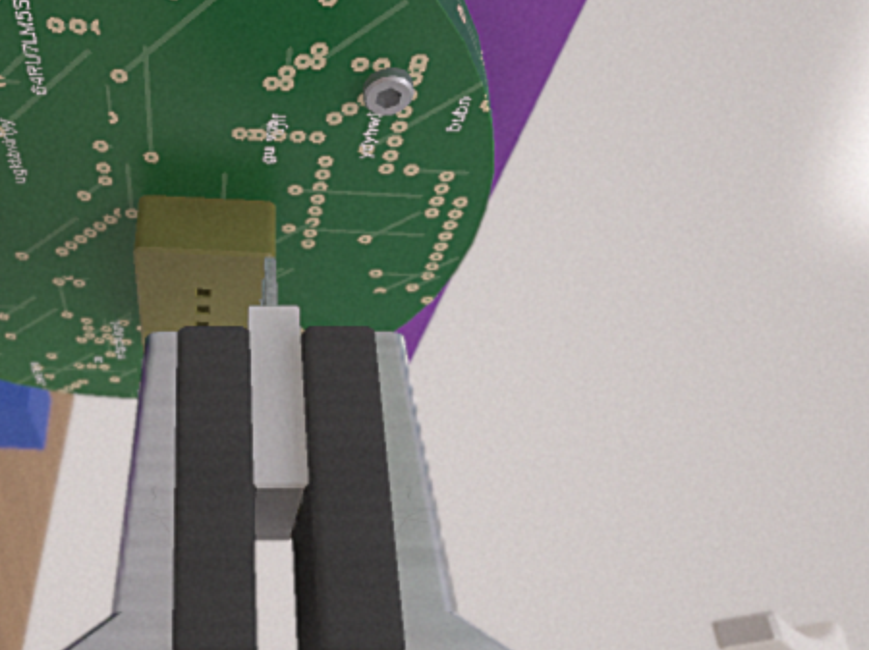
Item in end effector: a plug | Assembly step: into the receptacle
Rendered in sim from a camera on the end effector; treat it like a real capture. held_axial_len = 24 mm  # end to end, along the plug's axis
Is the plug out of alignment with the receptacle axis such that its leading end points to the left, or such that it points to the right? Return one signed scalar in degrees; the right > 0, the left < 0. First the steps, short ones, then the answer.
Leading end at [266, 292]
20 mm back along its center line: [272, 474]
If it were straight, that would be at [262, 473]
The difference has a component of 10.2 px to the right
At about 10.9 px/mm, that's 10.2 / 10.9 = 0.9 mm
Its back end leans asin(0.9 / 20) = 3° that way, so its leading end points to the left
Answer: -3

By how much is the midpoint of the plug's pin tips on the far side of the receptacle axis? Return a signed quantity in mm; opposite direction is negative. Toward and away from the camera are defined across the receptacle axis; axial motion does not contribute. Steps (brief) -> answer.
Leading end at [266, 292], receptacle at [202, 318]
Gap along the axis ≈ 6.7 mm
Pushed straight in, it lands at [267, 238]
Its miss has a component of 81.3 px nearer to the camera
Scale that way ≈ 5.18 px/mm
Offset = 81.3 / 5.18 = 15.7 mm
Answer: -15.7

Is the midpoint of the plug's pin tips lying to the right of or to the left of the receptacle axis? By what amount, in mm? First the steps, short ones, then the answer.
Leading end at [266, 292], receptacle at [202, 318]
Gap along the axis ≈ 6.7 mm
Pushed straight in, it lands at [267, 238]
Its miss has a component of 61.2 px to the right
Scale that way ≈ 8.8 px/mm
Offset = 61.2 / 8.8 = 7.0 mm
Answer: 7.0 mm right
